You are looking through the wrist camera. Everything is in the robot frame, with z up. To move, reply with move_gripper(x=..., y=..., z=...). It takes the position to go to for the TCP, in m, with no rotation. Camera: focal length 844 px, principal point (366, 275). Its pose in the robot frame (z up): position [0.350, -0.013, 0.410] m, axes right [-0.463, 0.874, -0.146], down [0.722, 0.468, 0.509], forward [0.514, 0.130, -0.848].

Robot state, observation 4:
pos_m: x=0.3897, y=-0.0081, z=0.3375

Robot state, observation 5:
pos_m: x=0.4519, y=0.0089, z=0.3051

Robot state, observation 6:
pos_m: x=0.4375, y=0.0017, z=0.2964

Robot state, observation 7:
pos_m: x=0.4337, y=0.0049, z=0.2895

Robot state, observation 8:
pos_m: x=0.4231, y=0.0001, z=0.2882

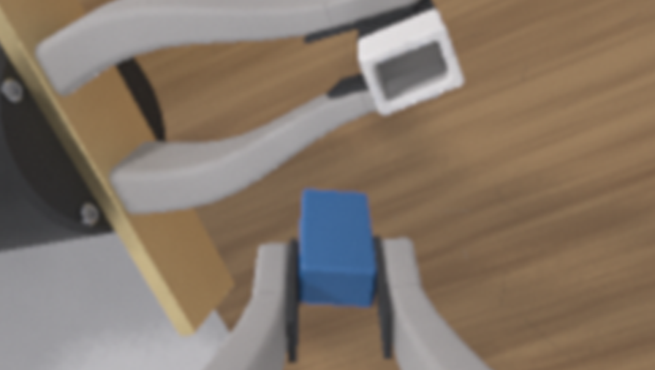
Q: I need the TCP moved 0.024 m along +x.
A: move_gripper(x=0.4471, y=0.0001, z=0.2882)
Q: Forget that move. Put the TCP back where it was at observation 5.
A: move_gripper(x=0.4519, y=0.0089, z=0.3051)
